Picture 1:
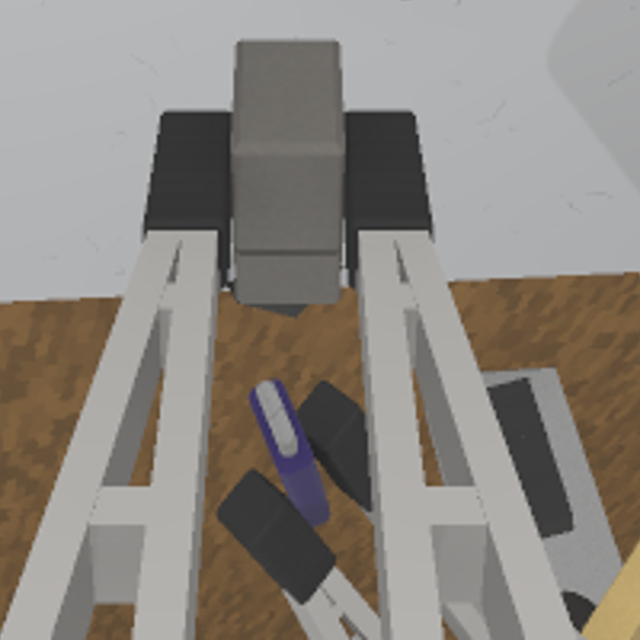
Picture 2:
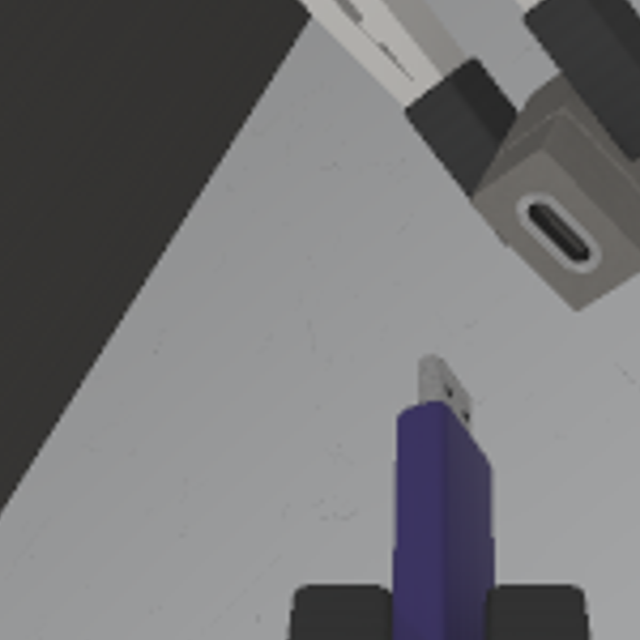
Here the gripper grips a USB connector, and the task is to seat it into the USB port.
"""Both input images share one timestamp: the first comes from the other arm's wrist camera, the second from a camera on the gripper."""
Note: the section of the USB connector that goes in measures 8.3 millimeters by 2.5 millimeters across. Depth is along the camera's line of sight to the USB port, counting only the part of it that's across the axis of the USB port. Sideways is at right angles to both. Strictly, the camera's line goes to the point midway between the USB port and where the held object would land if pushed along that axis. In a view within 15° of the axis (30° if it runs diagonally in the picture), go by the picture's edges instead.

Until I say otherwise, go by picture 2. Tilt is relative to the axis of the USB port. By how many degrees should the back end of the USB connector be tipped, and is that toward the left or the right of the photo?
20°, toward the left.
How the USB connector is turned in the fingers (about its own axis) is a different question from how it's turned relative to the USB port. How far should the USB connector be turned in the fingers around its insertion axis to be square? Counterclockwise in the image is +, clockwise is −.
-25°
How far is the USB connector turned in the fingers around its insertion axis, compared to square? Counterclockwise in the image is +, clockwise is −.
25°
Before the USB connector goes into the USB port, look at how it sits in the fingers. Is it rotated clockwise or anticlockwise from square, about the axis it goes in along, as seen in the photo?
It's rotated anticlockwise from square.
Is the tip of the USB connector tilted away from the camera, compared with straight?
No
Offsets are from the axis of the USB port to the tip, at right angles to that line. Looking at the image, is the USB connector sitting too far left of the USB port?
Yes
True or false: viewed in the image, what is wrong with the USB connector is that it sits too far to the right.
False
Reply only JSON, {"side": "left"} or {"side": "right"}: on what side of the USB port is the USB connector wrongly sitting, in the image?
{"side": "left"}
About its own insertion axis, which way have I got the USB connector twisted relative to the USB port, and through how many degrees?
Clockwise, through 23 degrees.
